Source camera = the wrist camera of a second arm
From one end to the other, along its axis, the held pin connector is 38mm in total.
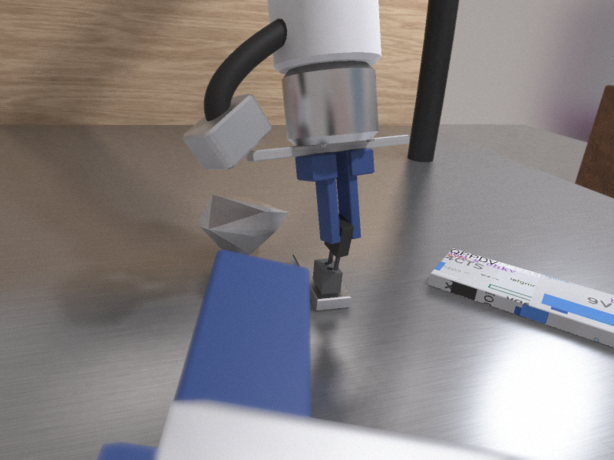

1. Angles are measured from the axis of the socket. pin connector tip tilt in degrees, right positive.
-4
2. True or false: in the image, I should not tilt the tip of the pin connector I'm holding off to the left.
True
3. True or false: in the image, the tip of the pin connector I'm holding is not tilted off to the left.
False
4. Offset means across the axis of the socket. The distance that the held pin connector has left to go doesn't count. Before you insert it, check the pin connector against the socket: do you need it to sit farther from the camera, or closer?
Farther
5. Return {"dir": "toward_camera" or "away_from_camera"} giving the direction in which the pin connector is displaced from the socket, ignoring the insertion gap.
{"dir": "toward_camera"}
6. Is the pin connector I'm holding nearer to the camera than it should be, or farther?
It's nearer than it should be.
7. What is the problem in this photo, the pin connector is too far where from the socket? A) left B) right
B
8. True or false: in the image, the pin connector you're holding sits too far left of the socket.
False
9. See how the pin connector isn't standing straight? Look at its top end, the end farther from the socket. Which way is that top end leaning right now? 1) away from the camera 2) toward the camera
2
